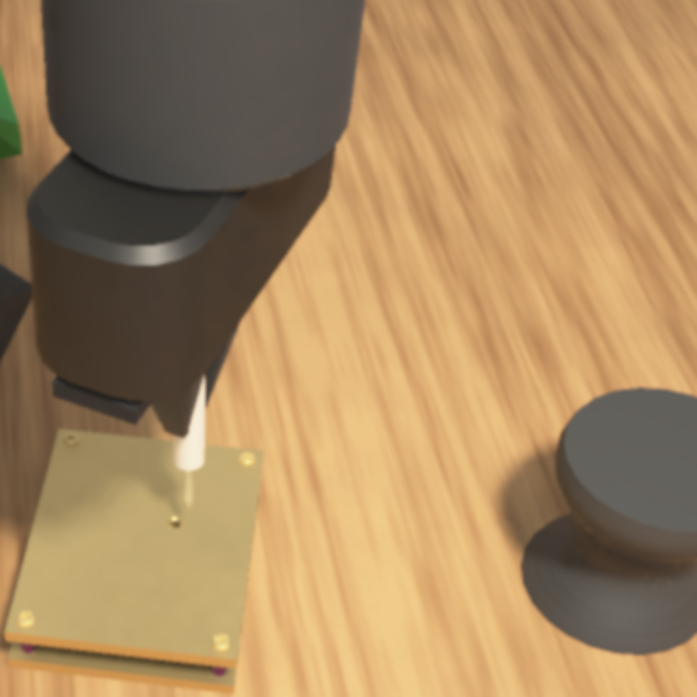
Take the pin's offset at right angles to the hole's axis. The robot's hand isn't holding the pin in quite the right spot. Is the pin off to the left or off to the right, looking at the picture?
It's off to the right.
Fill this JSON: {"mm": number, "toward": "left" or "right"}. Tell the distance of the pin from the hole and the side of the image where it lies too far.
{"mm": 4.3, "toward": "right"}
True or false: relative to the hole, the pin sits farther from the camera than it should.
False
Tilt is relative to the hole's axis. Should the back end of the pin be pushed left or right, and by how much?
Right, 2°
